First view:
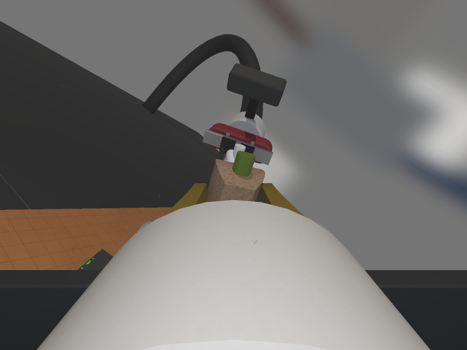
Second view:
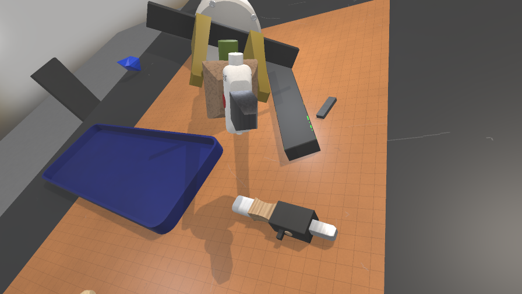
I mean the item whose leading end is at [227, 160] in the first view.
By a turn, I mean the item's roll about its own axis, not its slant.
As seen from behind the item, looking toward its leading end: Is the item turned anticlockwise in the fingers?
No
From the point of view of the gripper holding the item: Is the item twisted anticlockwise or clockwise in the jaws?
Clockwise
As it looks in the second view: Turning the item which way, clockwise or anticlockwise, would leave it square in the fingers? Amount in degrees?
Clockwise, 16°
